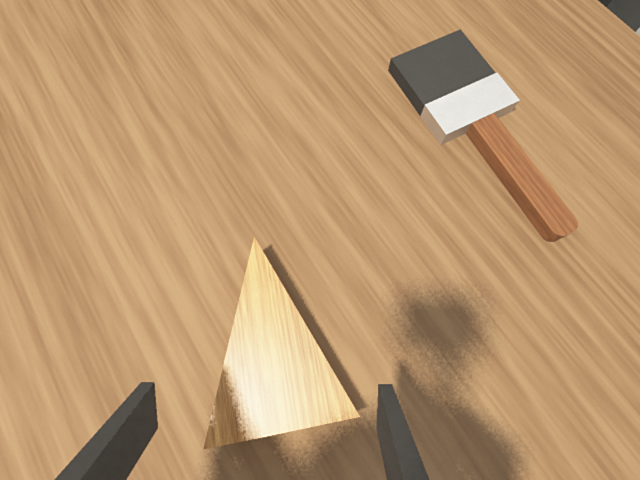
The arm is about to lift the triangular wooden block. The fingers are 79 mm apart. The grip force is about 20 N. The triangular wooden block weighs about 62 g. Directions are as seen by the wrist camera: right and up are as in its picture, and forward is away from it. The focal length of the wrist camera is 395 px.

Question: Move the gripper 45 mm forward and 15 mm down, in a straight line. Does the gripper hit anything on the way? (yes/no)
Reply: no

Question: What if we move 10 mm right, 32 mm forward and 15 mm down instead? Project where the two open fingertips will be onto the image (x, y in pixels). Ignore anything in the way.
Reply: (210, 410) and (390, 411)

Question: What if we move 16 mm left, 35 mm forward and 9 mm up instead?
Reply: (153, 353) and (330, 355)

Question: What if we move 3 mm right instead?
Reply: (163, 404) and (384, 406)

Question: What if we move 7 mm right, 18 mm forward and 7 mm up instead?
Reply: (191, 368) and (387, 370)

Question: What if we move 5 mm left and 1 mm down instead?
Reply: (141, 408) and (362, 410)

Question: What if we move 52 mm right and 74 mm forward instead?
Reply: (307, 348) and (452, 350)
